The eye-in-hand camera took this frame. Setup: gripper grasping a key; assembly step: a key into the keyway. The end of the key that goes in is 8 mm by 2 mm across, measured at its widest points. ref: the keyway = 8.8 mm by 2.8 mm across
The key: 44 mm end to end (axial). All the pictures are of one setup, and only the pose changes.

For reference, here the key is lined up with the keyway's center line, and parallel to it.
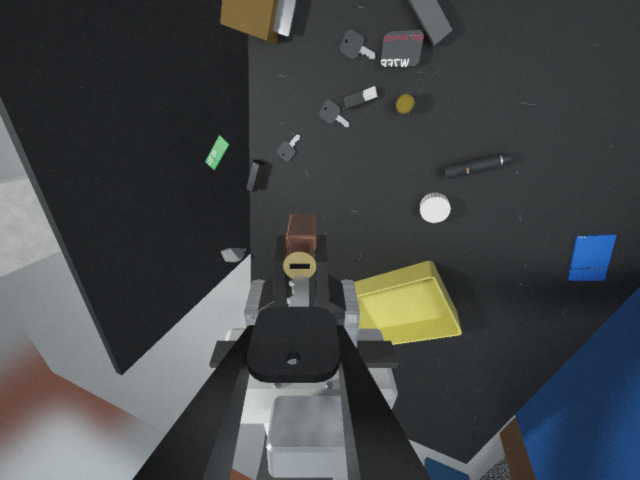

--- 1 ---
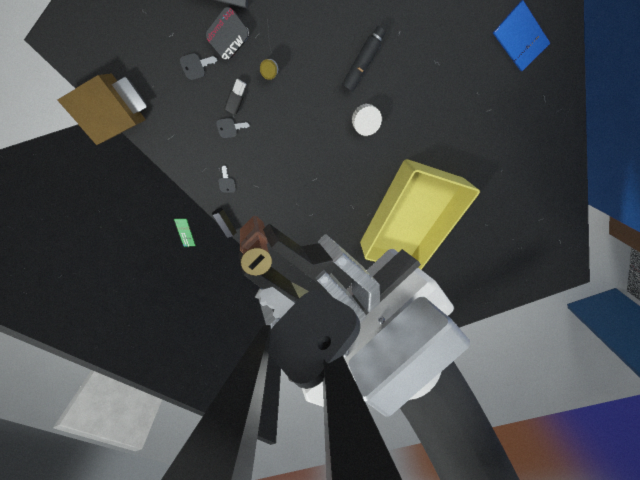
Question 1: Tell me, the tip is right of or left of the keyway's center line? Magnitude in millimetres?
right, 0.7 mm
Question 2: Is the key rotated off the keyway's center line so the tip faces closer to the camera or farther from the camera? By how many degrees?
farther, 6°
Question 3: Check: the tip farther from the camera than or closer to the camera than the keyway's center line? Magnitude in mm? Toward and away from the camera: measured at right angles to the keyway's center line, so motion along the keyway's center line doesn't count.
farther, 2.0 mm
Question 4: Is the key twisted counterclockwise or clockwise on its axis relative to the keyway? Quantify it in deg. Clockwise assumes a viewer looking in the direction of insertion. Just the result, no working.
clockwise, 12°
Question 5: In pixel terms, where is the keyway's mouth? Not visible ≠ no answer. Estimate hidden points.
(256, 262)
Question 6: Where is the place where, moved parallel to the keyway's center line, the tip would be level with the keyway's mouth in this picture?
(258, 265)

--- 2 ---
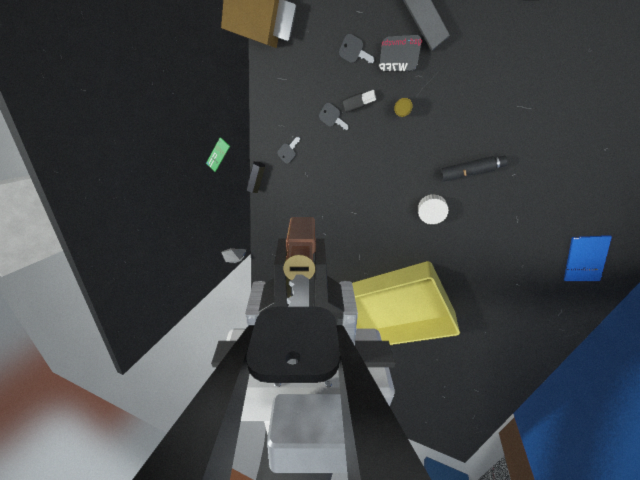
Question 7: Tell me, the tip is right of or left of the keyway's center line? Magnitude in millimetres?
right, 0.1 mm
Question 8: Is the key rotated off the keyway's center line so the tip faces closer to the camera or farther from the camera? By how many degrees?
0°
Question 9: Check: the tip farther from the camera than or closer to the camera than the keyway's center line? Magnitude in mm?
closer, 3.5 mm
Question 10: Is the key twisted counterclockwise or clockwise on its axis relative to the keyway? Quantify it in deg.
0°
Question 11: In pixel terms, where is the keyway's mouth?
(299, 268)
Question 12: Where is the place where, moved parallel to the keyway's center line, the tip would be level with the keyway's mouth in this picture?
(300, 262)

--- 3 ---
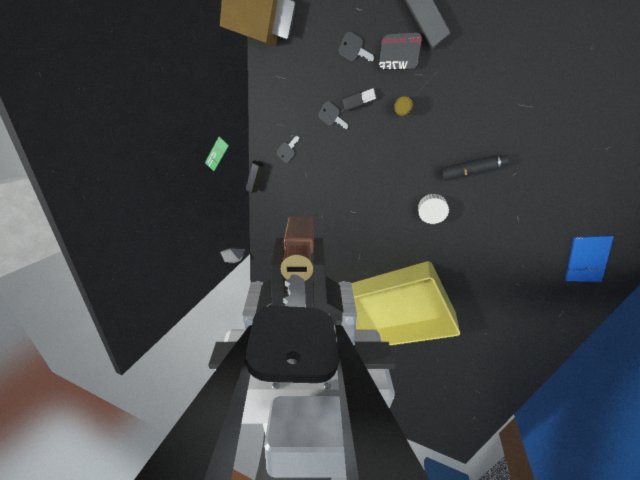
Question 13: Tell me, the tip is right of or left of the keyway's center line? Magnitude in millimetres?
left, 0.9 mm
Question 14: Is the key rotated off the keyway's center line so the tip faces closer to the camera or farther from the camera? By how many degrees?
0°
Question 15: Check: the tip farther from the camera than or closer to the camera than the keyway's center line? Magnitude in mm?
closer, 1.9 mm
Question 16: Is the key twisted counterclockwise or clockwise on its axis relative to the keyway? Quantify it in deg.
clockwise, 7°
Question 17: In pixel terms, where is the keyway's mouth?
(296, 269)
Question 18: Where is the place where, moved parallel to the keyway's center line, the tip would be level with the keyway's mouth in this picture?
(295, 265)

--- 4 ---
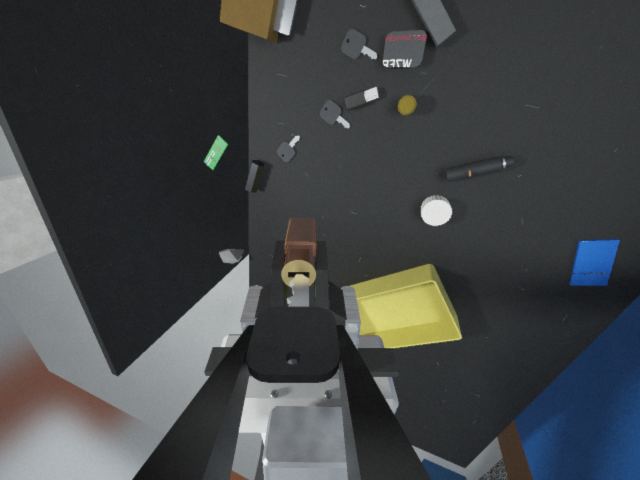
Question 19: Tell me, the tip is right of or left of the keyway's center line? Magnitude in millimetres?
right, 0.2 mm
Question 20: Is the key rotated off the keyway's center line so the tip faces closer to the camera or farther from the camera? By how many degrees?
0°
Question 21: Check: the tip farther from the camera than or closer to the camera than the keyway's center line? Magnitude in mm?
closer, 0.3 mm
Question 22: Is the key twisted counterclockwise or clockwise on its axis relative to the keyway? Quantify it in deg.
0°
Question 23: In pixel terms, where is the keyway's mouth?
(298, 274)
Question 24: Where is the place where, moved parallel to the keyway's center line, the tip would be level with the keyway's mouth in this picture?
(299, 274)

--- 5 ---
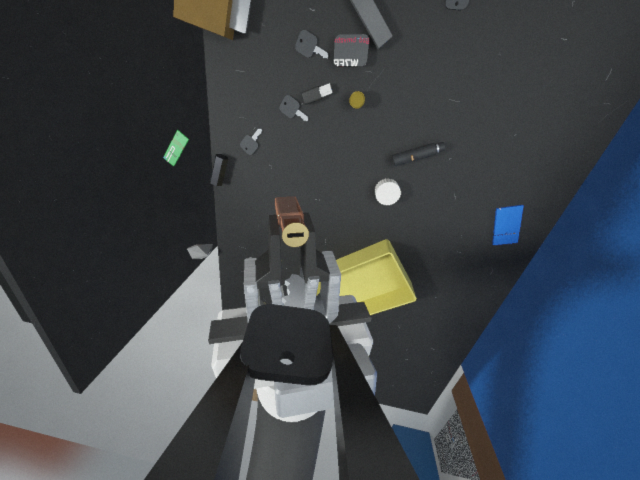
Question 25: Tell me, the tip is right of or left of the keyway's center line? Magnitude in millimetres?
left, 5.2 mm
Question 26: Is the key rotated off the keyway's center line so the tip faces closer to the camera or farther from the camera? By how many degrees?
farther, 3°
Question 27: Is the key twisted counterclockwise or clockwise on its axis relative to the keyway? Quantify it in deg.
clockwise, 10°
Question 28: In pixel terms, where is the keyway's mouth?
(295, 235)
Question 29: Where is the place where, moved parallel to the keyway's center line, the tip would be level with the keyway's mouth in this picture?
(285, 236)
